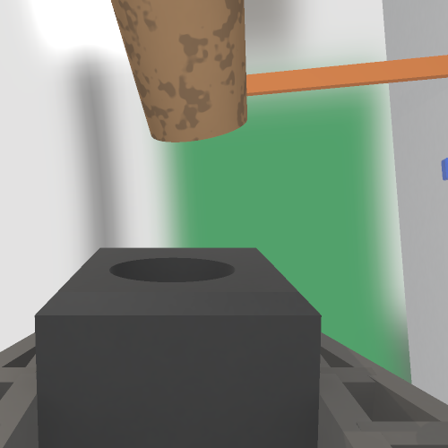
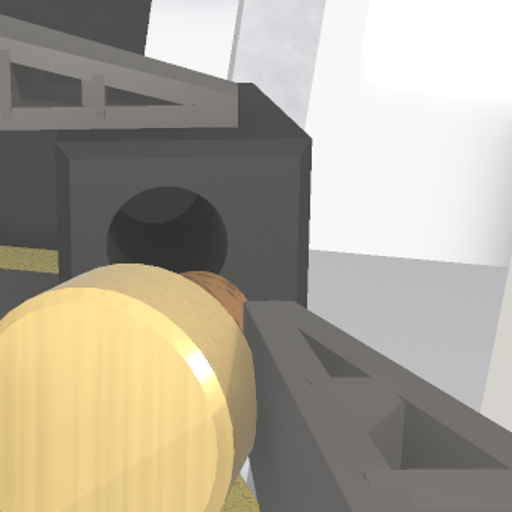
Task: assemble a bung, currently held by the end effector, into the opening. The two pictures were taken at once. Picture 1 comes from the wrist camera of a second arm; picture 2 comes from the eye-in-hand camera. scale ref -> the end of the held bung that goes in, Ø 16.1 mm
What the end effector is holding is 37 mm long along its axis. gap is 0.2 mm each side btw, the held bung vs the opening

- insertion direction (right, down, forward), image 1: [0.00, 0.99, 0.10]

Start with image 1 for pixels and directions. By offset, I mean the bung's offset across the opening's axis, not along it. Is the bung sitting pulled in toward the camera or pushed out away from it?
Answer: Pushed out away from the camera, 2.7 mm.
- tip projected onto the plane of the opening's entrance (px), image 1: [198, 264]

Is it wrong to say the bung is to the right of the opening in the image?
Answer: No

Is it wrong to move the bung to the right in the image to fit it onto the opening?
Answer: Yes
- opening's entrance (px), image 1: [172, 268]
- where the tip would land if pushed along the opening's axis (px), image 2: [186, 269]
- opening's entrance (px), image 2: [166, 245]
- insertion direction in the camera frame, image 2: [0.02, -0.20, 0.98]
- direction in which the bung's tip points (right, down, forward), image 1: [0.17, 0.89, 0.43]
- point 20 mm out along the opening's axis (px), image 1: [172, 113]
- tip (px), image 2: [200, 326]
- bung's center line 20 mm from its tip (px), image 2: [149, 374]
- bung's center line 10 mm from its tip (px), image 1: [186, 48]
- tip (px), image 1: [198, 125]
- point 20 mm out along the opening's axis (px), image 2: [178, 302]

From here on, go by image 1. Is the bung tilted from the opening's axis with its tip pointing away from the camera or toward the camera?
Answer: away

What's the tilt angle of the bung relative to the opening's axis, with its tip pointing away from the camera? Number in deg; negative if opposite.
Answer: 19.9

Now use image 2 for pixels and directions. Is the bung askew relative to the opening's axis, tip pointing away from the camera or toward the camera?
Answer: away

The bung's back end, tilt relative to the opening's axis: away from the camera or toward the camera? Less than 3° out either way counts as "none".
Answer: toward

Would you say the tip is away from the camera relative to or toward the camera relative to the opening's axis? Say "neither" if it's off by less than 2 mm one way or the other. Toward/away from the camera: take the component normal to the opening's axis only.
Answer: away
